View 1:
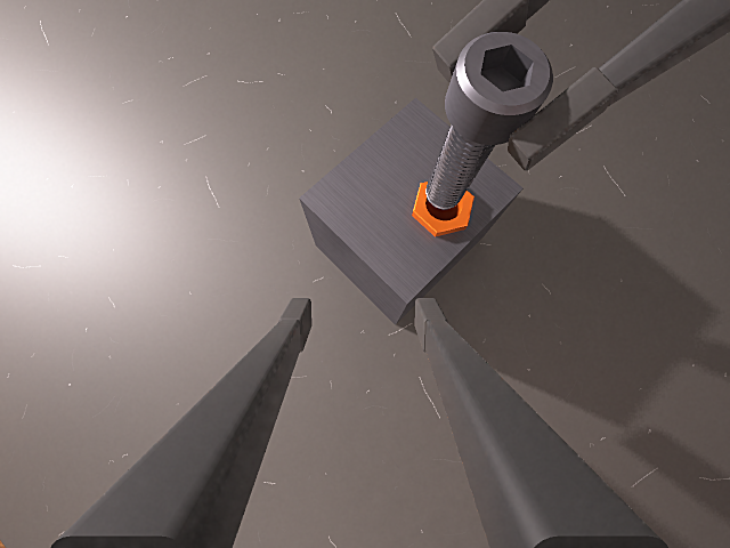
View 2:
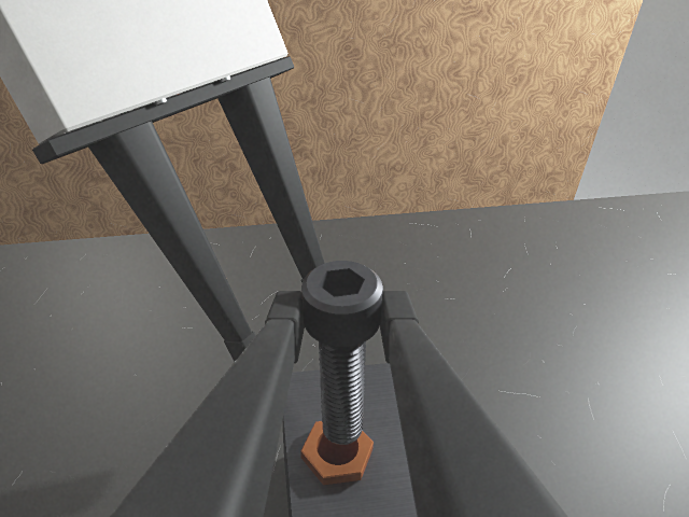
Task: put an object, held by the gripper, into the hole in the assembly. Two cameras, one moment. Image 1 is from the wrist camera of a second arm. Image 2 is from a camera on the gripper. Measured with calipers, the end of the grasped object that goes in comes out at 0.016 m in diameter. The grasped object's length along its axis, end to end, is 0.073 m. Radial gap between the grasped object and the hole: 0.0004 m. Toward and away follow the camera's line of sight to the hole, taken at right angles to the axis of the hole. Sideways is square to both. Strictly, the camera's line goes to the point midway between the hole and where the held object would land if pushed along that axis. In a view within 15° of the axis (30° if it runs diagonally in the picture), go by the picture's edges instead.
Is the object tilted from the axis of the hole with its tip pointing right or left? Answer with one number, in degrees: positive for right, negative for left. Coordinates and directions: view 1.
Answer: -2
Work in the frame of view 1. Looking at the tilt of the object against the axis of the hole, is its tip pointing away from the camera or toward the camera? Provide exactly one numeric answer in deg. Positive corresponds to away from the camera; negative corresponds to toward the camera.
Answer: 1
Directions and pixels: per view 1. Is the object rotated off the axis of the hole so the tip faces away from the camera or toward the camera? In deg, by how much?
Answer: 1° away
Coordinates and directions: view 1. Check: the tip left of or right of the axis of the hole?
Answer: left
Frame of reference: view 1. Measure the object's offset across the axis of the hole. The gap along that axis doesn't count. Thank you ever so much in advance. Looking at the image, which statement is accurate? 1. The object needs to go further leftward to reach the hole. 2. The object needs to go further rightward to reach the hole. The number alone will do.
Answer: 2
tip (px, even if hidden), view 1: (443, 192)
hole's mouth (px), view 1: (444, 203)
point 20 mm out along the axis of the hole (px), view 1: (453, 182)
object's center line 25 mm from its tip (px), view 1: (458, 164)
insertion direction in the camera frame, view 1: [0.00, 0.26, 0.97]
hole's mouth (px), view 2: (337, 445)
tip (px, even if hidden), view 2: (342, 428)
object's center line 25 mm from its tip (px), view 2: (342, 386)
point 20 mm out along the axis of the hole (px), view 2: (339, 414)
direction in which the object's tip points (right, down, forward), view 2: [0.00, 0.80, 0.61]
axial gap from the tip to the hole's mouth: 9.6 mm
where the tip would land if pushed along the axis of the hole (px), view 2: (341, 442)
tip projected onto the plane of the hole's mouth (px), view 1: (439, 202)
